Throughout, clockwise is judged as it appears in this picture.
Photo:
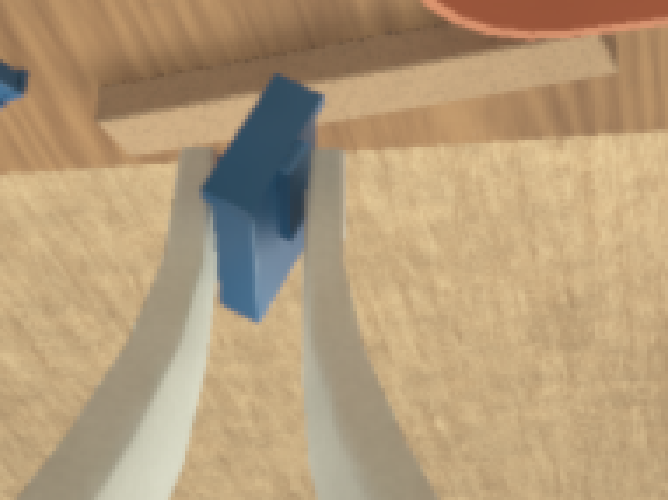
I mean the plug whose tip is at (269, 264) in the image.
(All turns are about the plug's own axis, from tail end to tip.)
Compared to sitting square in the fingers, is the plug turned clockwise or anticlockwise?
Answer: Clockwise

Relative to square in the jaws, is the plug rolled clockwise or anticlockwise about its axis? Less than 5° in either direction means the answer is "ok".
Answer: Clockwise
